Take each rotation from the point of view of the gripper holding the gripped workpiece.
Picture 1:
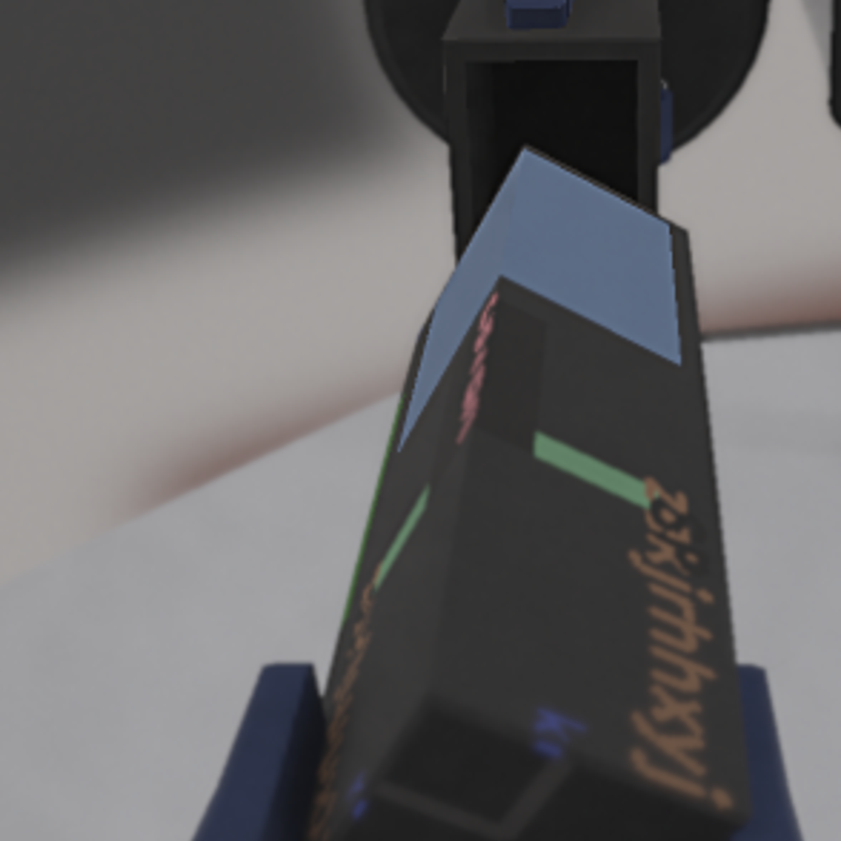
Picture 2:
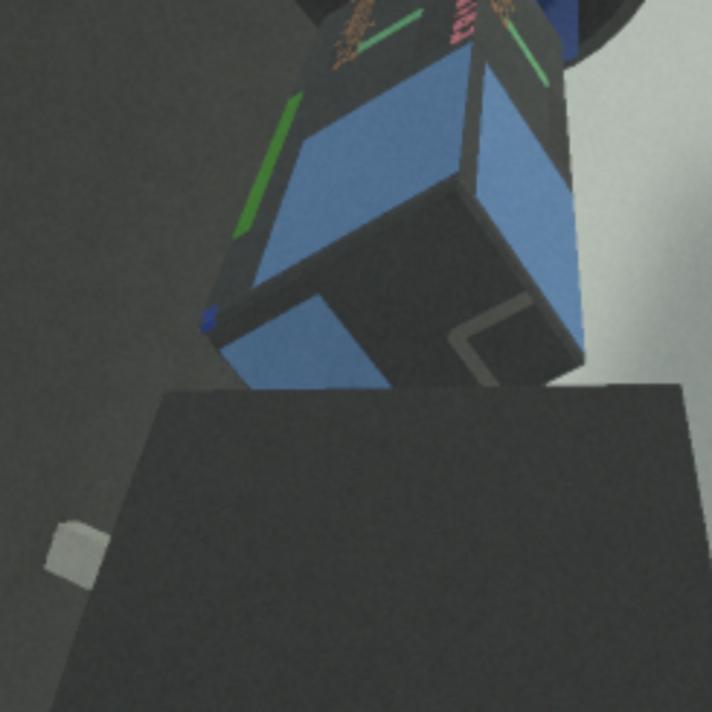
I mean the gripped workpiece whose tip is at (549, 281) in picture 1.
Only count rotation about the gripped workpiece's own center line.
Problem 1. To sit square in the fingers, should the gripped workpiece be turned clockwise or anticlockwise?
anticlockwise

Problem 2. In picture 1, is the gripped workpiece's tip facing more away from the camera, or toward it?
away
